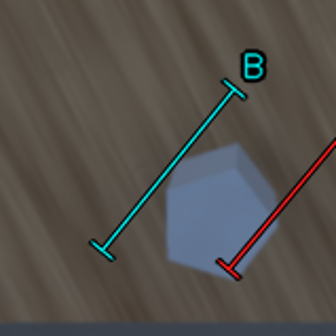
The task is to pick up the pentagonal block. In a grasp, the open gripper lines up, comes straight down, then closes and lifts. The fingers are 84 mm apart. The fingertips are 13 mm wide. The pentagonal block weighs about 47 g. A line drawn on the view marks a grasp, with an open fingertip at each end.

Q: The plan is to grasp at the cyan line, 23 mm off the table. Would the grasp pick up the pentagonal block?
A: No.
